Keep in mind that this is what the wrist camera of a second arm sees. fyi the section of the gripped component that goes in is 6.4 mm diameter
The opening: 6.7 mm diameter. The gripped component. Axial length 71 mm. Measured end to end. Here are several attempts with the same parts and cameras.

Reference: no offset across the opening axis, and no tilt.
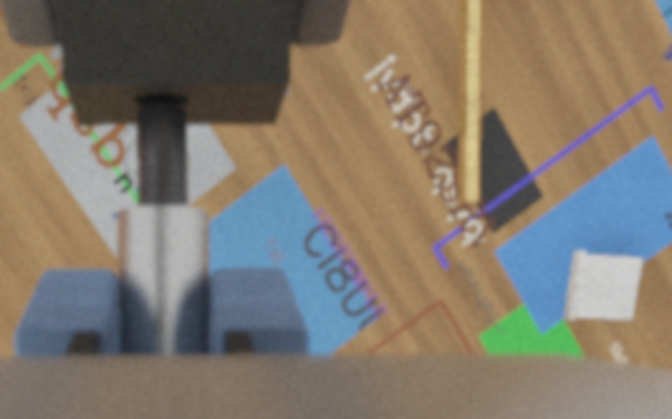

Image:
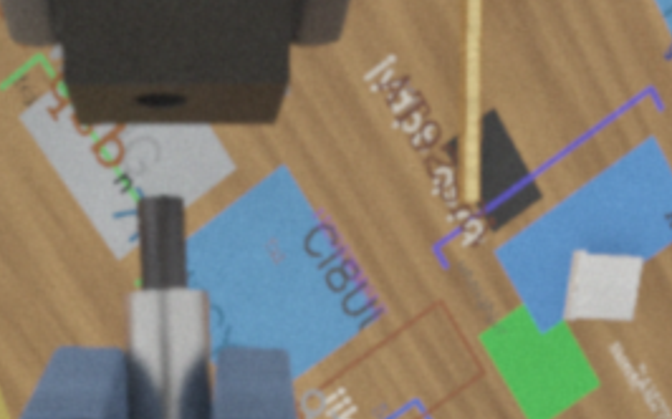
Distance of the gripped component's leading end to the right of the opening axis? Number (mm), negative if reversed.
-0.3

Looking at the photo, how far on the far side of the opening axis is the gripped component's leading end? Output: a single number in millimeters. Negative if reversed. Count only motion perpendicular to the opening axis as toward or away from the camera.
5.7

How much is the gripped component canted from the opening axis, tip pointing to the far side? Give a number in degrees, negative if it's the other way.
1

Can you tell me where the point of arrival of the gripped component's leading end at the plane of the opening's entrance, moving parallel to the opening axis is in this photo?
(159, 112)

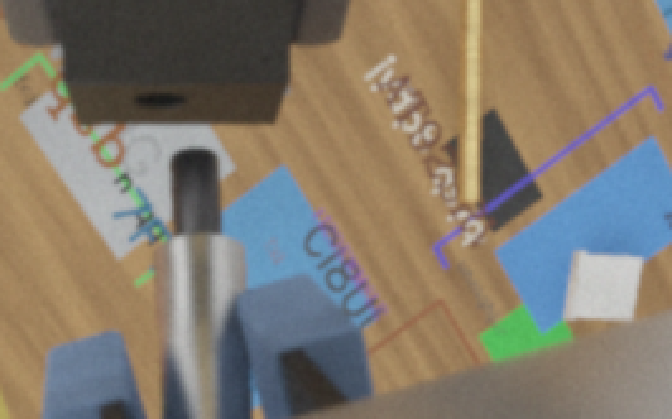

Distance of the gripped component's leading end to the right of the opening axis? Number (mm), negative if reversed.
4.0

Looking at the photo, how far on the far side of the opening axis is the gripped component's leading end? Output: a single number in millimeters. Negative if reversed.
1.7

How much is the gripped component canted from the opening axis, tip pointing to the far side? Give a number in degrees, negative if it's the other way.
14

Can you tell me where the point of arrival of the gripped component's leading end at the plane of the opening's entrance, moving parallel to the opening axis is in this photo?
(193, 104)
